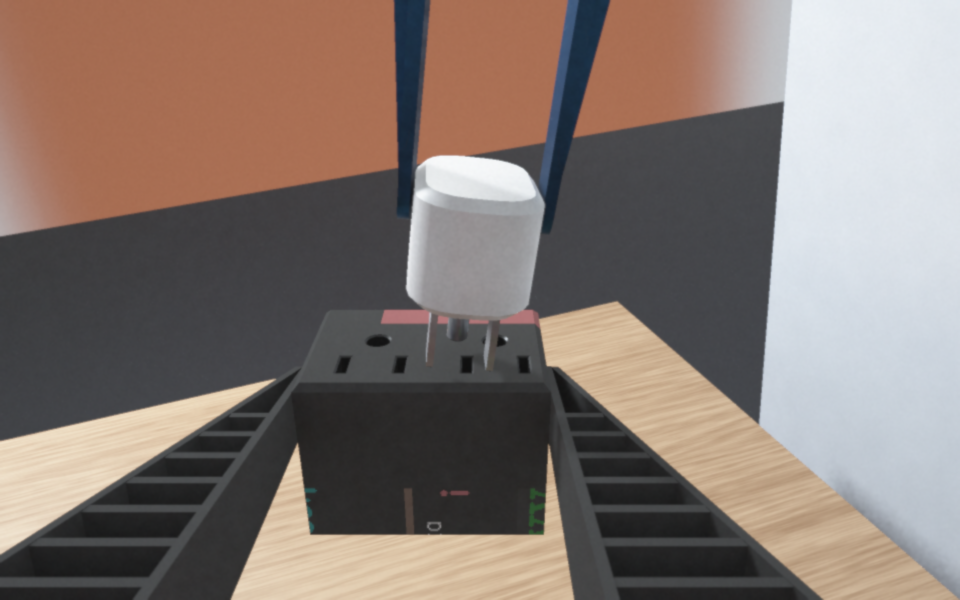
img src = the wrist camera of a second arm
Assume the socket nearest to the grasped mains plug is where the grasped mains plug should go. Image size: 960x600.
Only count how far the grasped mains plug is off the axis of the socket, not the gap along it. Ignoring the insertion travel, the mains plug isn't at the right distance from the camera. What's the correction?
Move it farther from the camera.
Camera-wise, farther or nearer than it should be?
Nearer
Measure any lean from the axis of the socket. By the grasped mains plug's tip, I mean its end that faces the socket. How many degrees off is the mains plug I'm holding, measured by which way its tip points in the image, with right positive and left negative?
-7°
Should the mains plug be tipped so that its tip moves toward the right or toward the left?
Its tip should move toward the right.
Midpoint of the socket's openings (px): (495, 352)
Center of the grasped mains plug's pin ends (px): (457, 350)
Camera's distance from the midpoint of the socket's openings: 16.2 cm
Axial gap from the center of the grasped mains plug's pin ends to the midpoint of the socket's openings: 3.0 mm
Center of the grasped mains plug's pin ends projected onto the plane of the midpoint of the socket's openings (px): (457, 362)
